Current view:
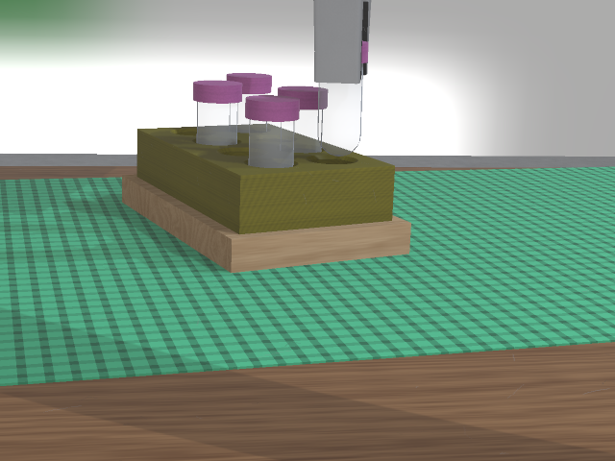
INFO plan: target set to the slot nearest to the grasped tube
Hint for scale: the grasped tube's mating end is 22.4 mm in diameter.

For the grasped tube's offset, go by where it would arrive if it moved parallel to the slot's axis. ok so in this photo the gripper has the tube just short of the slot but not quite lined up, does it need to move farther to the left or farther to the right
farther to the left
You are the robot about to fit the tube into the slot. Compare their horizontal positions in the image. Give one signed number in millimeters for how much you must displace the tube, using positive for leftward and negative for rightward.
+4 mm
